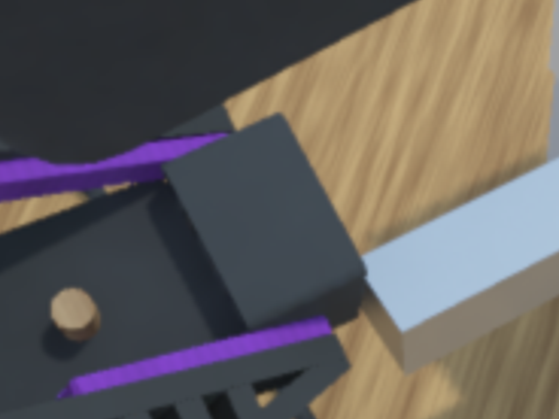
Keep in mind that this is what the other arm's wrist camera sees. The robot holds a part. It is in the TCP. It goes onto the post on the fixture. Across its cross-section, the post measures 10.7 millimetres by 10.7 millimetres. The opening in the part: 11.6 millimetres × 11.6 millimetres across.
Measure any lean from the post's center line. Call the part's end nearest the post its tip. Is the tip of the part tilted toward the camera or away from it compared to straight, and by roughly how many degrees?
Toward the camera, 2°
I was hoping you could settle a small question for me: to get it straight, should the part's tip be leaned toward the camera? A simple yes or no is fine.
No
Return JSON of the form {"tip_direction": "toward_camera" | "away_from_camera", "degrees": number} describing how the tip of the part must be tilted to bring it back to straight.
{"tip_direction": "away_from_camera", "degrees": 2}
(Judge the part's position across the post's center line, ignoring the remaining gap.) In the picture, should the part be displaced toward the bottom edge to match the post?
Yes
